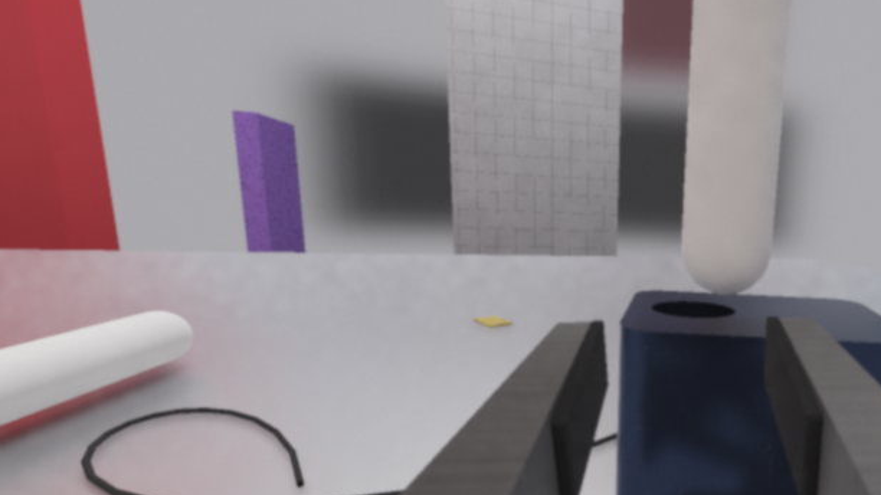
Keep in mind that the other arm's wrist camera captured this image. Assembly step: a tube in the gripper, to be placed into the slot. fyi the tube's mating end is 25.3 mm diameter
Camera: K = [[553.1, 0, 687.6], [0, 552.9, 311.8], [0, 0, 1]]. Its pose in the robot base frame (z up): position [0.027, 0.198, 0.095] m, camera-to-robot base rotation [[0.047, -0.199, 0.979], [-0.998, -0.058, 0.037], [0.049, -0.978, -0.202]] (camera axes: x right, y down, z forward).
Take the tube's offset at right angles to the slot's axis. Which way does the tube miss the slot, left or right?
right

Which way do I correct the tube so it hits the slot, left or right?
left

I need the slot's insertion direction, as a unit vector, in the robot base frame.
[0.00, 0.00, -1.00]

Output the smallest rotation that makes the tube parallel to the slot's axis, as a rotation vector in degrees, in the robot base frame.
[0, 0, 0]

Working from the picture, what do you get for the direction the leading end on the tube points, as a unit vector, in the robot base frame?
[0.00, 0.00, -1.00]

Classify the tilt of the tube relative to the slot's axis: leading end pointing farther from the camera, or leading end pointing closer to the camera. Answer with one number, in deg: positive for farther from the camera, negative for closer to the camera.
0

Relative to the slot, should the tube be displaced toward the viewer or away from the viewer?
Away from the viewer

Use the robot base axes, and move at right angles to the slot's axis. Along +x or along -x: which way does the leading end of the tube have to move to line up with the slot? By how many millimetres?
Hard to tell from this view: somewhere between 10.0 mm +x and 21.0 mm +x. I'd look again from closer, or from another side.

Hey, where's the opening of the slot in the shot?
[693, 309]

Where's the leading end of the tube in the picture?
[723, 293]

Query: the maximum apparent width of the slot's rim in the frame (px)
84 px

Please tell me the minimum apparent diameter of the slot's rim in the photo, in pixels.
16 px

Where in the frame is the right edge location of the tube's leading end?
[732, 293]

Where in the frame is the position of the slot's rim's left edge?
[651, 306]

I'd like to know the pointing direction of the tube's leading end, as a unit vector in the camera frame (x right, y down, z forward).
[-0.05, 0.98, 0.20]

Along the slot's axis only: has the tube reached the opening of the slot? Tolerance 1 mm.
No

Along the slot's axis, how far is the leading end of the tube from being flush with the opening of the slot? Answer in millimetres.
7.9 mm

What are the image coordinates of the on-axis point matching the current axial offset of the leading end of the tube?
[694, 284]

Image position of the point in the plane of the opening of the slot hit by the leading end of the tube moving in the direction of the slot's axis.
[721, 320]

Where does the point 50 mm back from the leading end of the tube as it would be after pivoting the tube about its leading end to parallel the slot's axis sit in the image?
[735, 111]

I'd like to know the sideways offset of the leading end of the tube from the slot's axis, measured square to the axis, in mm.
16.7 mm
